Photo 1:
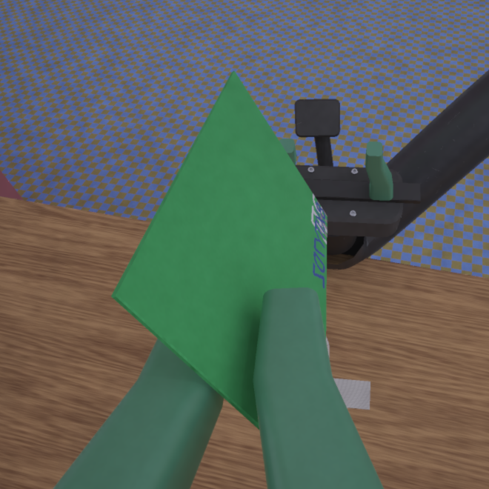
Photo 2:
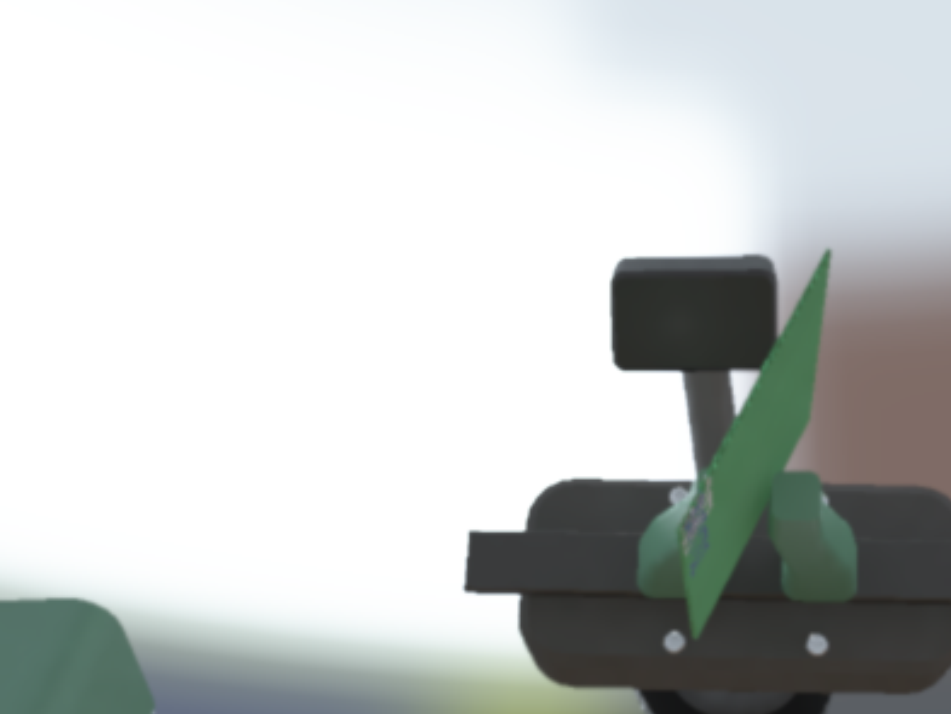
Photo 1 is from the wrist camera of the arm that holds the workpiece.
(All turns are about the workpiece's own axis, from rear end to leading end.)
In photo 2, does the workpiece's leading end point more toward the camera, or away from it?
toward
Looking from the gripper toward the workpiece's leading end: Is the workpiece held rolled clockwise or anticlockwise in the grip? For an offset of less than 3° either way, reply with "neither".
anticlockwise
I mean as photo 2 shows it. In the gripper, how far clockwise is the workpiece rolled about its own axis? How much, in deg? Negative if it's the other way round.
+26
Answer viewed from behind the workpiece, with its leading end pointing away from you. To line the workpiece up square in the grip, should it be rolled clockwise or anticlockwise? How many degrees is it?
clockwise, 26°
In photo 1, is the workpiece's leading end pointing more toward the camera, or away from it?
away
